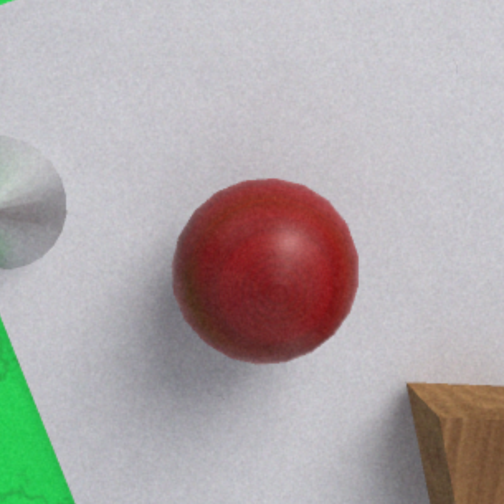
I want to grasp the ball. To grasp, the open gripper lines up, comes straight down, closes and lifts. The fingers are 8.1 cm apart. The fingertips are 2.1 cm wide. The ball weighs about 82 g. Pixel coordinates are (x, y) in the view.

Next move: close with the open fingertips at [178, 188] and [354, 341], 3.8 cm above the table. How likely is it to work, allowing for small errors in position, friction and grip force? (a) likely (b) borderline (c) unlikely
a
